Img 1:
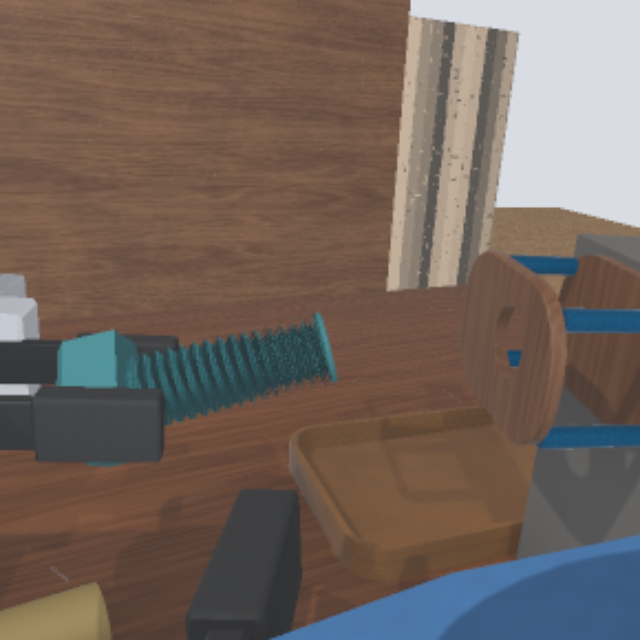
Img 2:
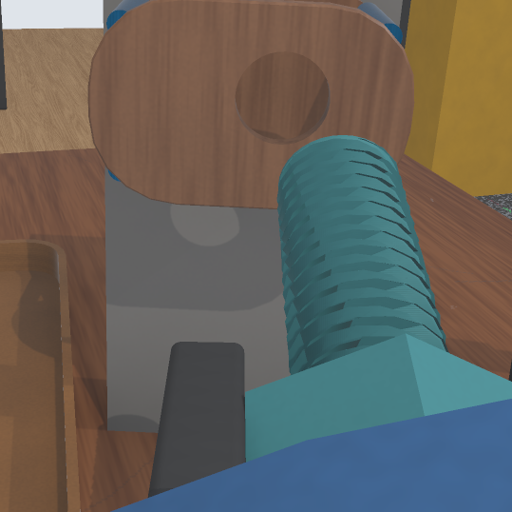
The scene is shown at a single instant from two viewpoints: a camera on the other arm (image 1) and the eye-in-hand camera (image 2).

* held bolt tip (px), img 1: [328, 347]
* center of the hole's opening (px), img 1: [507, 341]
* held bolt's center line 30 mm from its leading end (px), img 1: [188, 382]
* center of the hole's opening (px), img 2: [282, 99]
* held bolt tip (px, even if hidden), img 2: [337, 184]
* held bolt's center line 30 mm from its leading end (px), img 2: [367, 359]
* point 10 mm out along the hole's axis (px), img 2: [285, 114]
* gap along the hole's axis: 42.3 mm
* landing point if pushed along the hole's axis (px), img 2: [310, 99]
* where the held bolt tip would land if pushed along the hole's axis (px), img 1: [515, 348]
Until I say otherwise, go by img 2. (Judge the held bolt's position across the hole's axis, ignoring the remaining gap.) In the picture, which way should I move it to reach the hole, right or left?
left
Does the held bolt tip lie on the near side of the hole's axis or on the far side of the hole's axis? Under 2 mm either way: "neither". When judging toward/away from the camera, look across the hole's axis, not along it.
neither
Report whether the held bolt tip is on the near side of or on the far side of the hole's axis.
far side
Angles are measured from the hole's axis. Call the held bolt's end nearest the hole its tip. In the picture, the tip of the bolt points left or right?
right
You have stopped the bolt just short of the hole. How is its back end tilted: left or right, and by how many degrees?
Left, 4°
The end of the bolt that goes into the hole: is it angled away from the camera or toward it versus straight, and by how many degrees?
Toward the camera, 14°
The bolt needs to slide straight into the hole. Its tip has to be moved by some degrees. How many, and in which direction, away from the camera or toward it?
14 degrees, away from the camera.
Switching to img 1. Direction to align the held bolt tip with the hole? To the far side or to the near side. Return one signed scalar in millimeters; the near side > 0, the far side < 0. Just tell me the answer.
-4.7
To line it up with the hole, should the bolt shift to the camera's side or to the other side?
the other side
